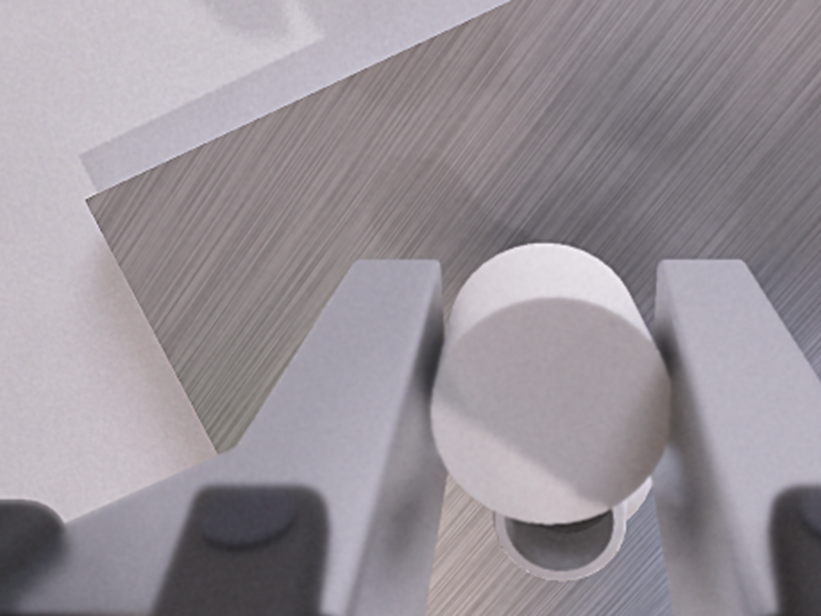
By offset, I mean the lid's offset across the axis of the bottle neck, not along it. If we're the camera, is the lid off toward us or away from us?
toward us
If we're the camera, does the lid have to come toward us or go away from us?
away from us
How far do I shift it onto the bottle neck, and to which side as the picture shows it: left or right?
6.4 mm to the right
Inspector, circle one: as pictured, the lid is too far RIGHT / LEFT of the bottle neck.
Left
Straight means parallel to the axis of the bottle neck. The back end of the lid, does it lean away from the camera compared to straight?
Yes
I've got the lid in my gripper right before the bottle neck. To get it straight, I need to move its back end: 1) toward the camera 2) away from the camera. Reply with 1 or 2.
1
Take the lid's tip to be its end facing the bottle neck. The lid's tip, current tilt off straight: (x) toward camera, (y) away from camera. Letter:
x
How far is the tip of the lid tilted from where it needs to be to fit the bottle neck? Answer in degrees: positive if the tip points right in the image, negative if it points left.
-8°
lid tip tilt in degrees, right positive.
-8
